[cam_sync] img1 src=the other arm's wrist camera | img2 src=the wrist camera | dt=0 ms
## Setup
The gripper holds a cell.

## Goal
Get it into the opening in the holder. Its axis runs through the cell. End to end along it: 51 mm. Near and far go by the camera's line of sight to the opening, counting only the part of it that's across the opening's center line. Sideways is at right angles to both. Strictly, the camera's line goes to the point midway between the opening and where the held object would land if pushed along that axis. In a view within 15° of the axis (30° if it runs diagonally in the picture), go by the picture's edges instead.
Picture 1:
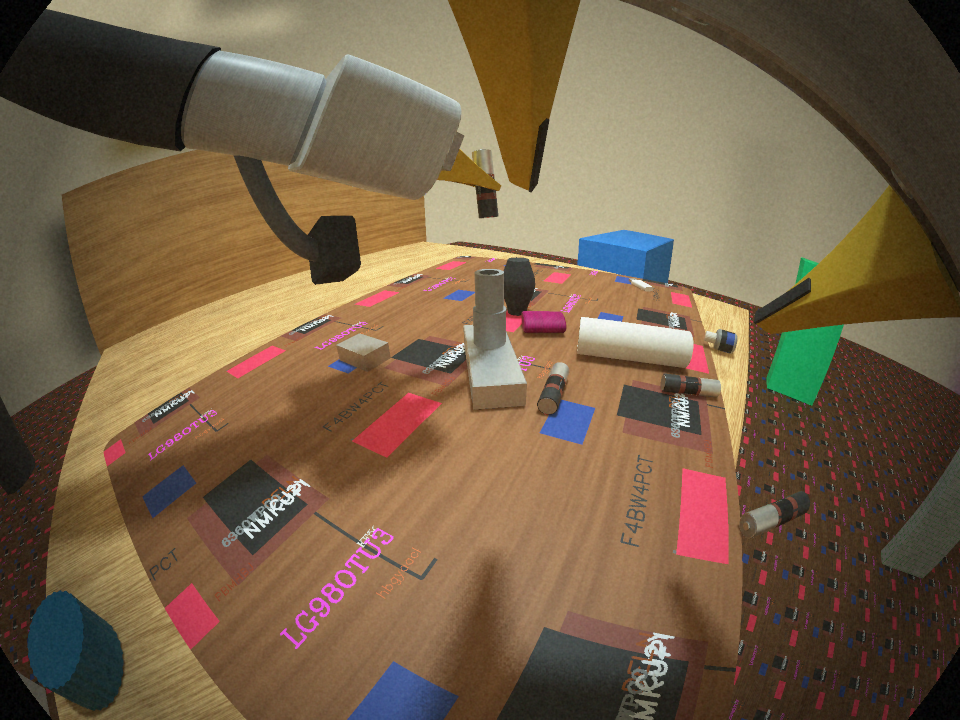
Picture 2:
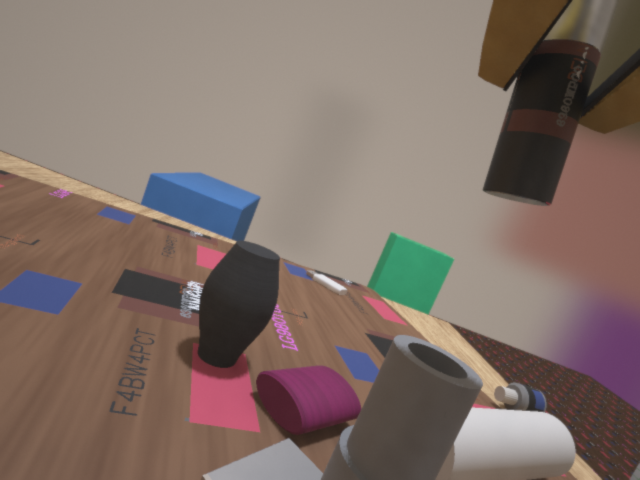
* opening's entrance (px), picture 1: (489, 272)
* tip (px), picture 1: (488, 217)
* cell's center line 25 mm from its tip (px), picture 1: (485, 184)
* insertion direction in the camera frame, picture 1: [0.02, 0.88, 0.48]
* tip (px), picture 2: (515, 198)
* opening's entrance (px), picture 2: (437, 359)
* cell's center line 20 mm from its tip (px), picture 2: (543, 109)
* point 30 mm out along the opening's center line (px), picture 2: (492, 245)
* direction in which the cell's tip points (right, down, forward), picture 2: [-0.25, 0.96, 0.13]
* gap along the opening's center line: 0.0414 m
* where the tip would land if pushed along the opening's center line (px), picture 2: (437, 359)
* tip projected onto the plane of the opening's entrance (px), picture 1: (489, 272)
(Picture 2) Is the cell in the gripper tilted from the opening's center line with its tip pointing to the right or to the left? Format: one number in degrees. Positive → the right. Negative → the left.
8
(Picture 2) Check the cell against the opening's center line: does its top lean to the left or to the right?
left
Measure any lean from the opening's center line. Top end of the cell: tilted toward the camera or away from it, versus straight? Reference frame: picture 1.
Away
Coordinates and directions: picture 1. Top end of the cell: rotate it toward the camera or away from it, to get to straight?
Toward
